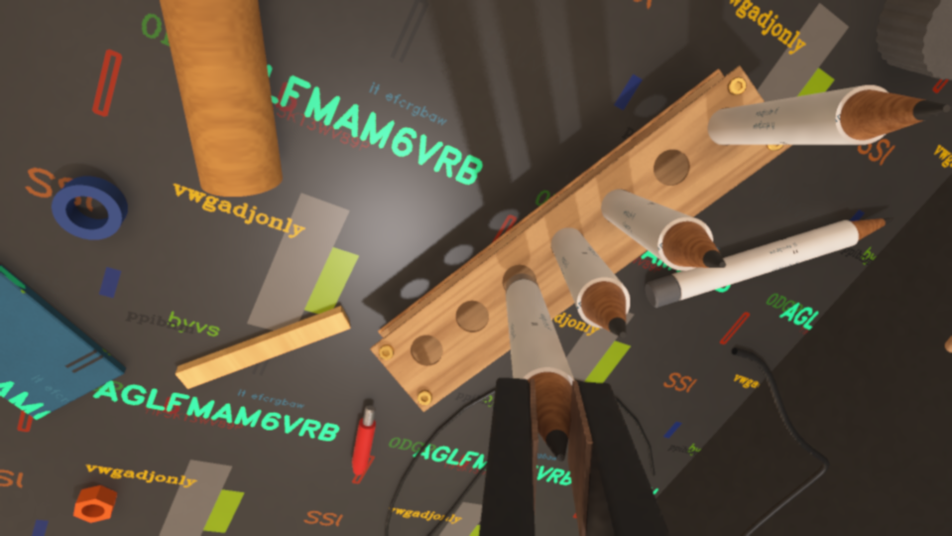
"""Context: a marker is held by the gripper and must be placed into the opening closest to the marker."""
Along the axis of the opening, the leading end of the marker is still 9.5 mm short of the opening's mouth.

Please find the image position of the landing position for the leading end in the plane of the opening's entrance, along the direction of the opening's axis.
[521, 284]
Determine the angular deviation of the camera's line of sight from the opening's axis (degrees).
14
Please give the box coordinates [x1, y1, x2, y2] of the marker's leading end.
[507, 275, 536, 303]
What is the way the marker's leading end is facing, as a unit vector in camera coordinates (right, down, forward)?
[0.03, -0.17, 0.98]
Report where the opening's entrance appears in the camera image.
[519, 281]
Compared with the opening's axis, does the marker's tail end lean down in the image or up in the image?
up
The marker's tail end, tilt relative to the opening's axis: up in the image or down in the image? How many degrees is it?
2 deg up
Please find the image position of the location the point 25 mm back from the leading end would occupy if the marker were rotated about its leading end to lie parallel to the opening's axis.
[523, 306]
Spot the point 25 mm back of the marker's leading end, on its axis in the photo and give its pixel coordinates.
[525, 303]
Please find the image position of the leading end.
[521, 289]
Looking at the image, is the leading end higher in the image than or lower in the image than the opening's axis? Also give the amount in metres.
0.0012 m lower
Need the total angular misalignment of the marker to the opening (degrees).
3
